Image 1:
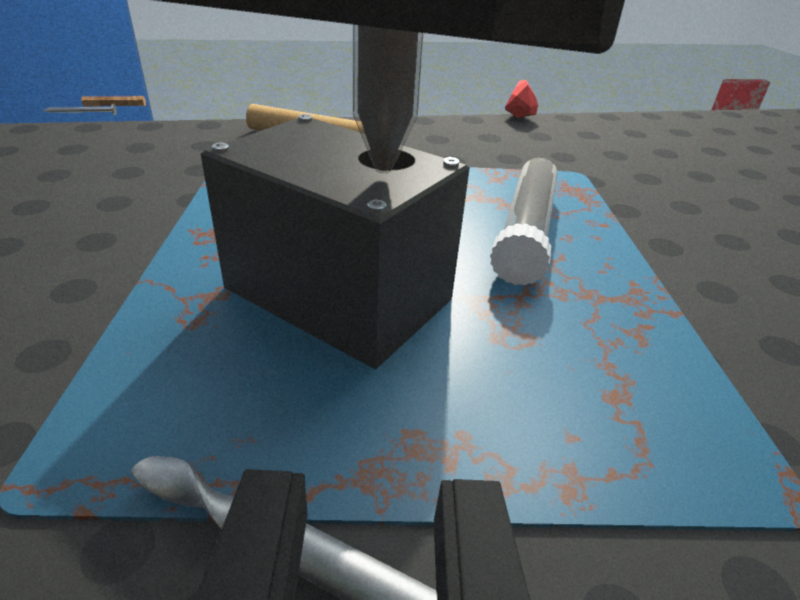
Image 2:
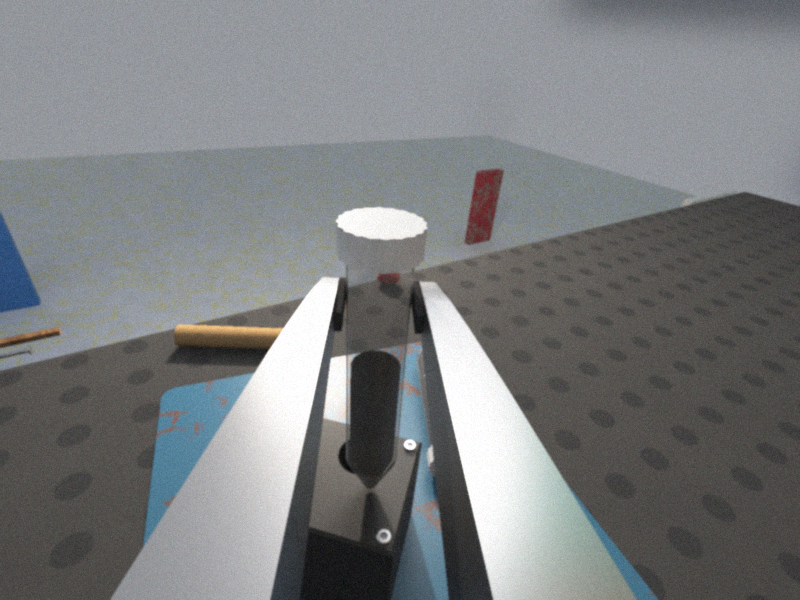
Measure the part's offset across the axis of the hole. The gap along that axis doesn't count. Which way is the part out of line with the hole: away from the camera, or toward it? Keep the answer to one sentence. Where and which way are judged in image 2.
It is out of line toward the camera.
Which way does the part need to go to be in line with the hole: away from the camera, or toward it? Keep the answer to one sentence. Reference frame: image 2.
It needs to go away from the camera.
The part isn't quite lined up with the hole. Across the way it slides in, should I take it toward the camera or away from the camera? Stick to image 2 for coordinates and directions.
away
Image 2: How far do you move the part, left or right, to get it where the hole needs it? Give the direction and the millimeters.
5 mm left
